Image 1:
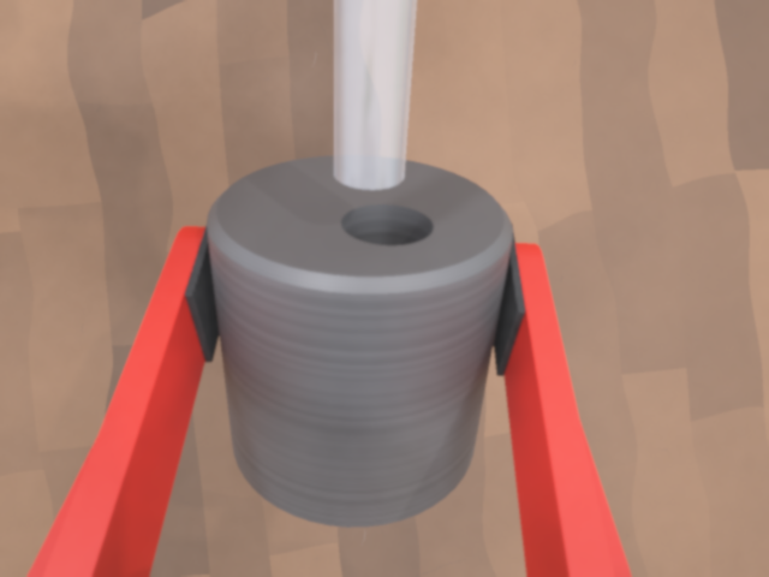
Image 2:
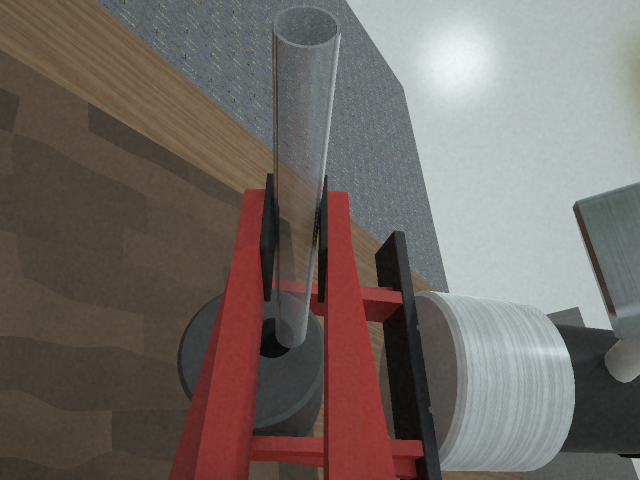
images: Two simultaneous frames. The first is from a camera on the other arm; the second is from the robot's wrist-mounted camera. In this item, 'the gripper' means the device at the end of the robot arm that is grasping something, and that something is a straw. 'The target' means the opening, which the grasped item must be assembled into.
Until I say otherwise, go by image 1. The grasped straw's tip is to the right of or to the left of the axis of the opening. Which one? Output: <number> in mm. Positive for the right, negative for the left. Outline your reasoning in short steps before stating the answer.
Leading end at (369, 174), opening at (387, 223)
Gap along the axis ≈ 11.2 mm
Pushed straight in, it lands at (366, 241)
Its miss has a component of 19.9 px to the left
Scale that way ≈ 6.13 px/mm
Offset = 19.9 / 6.13 = 3.2 mm
Answer: -3.2
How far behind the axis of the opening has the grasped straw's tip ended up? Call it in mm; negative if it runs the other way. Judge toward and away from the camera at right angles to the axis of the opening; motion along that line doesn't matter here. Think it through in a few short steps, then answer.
Image 1: leading end at (369, 174), opening at (387, 223)
Image 2: leading end at (290, 333), opening at (272, 337)
Let g be the gap along the axis, d the offset away from image 1's camera, and s the offset to the right in image 1
s ≈ -3.2 mm
In image 1 it looks 7.1 mm out along the axis: 0.9 g + 0.44 d + 0.01 s = 7.1
In image 2 it looks 6.3 mm across the axis (right is positive): -0.99 d + 0.12 s = 6.3
Solving: g = 11.2 mm, d = -6.8 mm
Answer: -6.8
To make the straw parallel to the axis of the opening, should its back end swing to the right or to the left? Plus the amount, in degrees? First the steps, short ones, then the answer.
Leading end at (369, 174)
10 mm back along its center line: (371, 107)
If it were straight, that would be at (371, 106)
The difference has a component of 0.0 px to the left
At about 7.15 px/mm, that's 0.0 / 7.15 = 0.0 mm
Its back end leans asin(0.0 / 10) = 0° that way
Answer: 0°
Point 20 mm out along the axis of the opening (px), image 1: (394, 103)
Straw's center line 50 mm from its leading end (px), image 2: (294, 259)
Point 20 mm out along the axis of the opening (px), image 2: (269, 314)
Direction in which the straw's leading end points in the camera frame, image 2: [-0.07, 0.53, 0.84]
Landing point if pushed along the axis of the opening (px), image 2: (291, 345)
